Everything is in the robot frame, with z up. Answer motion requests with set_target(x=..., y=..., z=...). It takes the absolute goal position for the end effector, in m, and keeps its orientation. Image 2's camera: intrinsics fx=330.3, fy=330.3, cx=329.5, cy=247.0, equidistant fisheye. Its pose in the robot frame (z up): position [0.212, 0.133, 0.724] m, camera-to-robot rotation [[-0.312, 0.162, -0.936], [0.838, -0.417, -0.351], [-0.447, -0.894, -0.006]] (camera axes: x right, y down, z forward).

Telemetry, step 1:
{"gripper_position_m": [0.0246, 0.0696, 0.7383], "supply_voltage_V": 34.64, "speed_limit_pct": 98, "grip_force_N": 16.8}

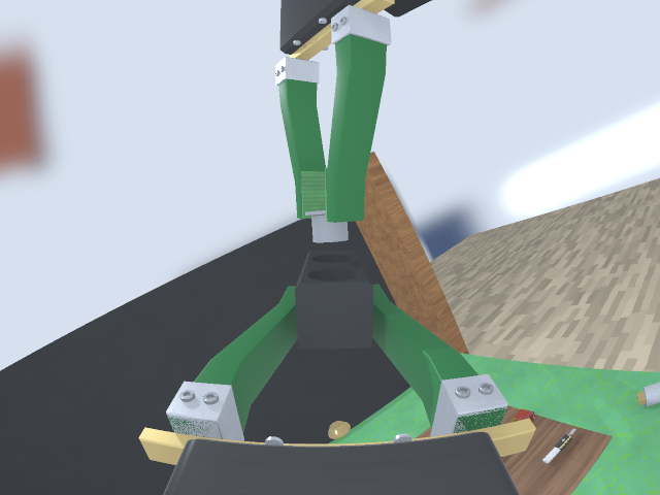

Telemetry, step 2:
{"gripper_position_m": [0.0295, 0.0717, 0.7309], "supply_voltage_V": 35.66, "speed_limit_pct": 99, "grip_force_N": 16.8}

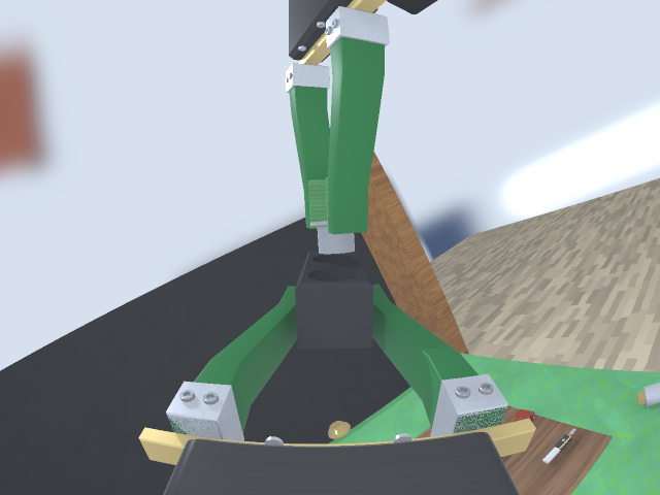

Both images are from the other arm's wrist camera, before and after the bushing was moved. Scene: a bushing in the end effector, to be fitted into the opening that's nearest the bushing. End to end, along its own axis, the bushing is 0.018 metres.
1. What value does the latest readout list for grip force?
16.8 N

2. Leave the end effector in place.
set_target(x=0.0295, y=0.0717, z=0.7309)
